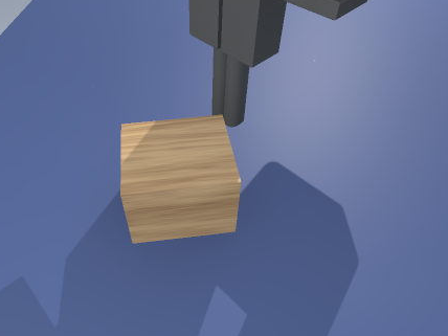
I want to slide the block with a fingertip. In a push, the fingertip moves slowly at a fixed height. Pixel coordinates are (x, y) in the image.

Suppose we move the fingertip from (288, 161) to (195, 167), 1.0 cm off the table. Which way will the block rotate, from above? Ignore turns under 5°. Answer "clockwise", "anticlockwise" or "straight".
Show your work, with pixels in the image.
In the image, it goes mostly left.
The center of mass is at (178, 177). Projected to the push's height, it's at (179, 188).
The push's line passes above the center of mass.
Pushing left, above the center of mass, turns it counterclockwise.
Answer: anticlockwise
